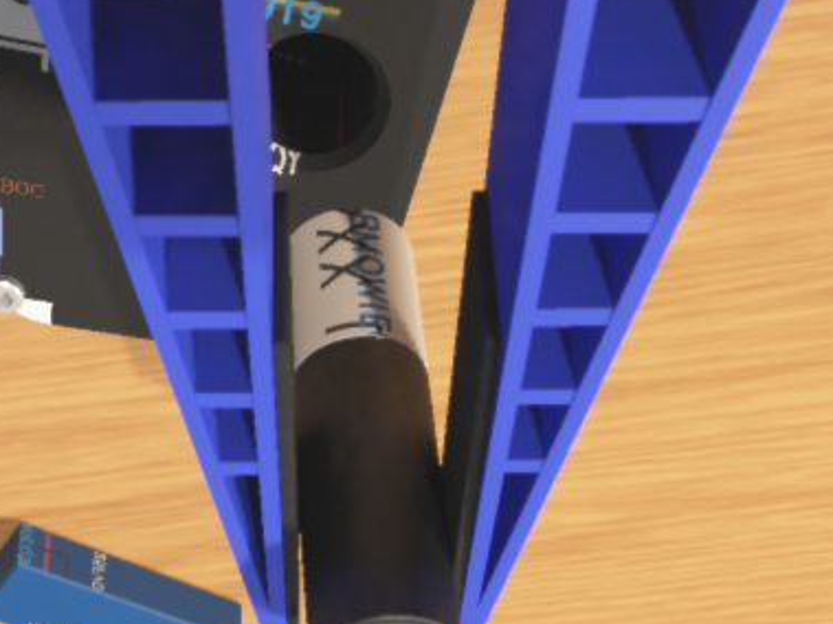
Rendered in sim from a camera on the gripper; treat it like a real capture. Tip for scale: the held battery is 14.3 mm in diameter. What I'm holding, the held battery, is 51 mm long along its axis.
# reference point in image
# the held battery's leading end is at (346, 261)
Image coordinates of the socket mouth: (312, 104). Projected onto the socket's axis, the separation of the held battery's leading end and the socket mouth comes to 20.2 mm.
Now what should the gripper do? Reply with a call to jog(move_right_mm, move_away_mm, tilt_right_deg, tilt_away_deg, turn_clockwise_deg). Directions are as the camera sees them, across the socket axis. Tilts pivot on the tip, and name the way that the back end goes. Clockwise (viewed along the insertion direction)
jog(-3.3, -3.5, -3, -1, 0)

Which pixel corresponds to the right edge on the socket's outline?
(378, 102)

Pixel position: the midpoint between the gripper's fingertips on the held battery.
(369, 570)

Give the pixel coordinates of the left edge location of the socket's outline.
(246, 105)

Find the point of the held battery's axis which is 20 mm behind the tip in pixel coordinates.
(361, 407)

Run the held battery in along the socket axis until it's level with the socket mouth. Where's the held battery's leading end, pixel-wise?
(342, 132)
